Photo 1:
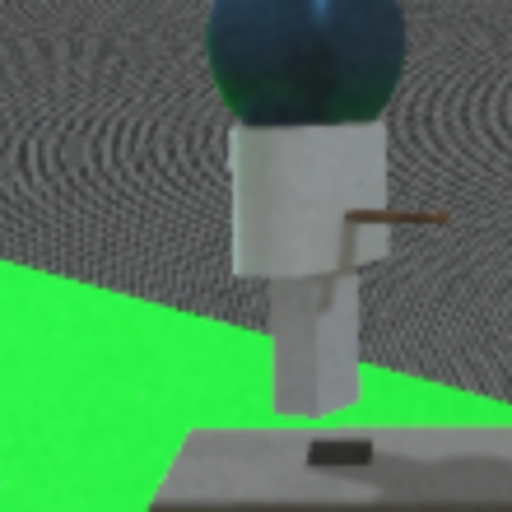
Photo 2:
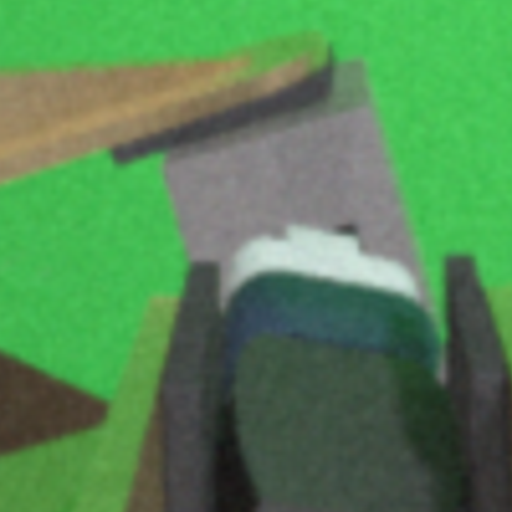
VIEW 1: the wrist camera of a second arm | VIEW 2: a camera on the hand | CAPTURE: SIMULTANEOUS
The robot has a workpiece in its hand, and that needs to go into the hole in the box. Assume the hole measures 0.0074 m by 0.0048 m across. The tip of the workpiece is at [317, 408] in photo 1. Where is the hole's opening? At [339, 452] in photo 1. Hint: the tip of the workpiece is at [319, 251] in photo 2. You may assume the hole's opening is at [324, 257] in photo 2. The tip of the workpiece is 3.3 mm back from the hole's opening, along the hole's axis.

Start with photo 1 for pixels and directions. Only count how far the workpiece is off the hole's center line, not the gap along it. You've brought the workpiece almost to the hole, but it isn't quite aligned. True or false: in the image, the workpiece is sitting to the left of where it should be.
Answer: True

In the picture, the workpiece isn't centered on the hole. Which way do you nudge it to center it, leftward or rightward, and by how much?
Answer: Rightward, 1.7 mm

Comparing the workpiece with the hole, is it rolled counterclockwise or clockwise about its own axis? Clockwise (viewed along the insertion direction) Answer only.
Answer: clockwise

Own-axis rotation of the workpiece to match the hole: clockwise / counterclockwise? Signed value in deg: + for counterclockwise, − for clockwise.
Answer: +27.3

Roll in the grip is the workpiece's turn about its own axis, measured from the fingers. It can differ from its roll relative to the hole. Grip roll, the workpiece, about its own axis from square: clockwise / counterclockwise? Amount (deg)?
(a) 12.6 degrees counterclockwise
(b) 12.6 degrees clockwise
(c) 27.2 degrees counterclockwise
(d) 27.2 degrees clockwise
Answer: b

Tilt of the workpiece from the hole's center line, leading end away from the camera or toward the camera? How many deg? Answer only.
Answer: toward, 1.4 degrees

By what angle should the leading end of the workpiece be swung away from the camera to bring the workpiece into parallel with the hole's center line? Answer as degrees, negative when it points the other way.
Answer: +1.4
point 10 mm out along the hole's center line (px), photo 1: [338, 320]
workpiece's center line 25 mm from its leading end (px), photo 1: [310, 80]
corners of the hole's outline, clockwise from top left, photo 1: [310, 440], [372, 440], [370, 465], [305, 465]
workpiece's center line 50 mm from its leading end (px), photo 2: [336, 476]
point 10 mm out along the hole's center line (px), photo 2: [325, 292]
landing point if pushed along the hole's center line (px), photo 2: [319, 240]
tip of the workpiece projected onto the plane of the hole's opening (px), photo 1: [317, 452]
